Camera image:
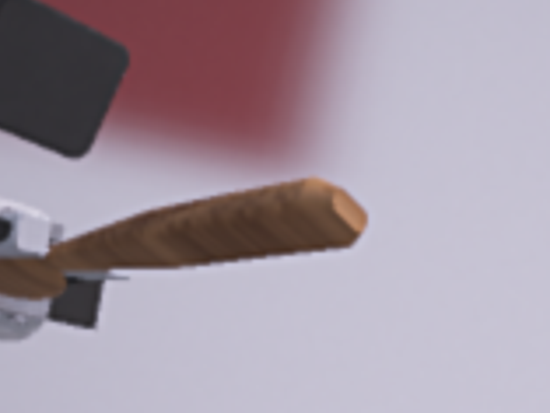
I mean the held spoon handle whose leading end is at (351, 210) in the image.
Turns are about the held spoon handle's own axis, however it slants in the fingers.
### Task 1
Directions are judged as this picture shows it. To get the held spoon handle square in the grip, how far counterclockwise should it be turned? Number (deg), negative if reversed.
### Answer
18

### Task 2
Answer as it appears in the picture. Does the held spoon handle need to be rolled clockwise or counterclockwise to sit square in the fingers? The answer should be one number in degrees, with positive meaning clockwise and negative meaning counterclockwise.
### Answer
-18

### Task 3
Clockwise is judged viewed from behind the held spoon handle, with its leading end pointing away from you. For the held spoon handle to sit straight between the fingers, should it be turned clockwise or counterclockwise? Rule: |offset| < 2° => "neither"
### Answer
Clockwise
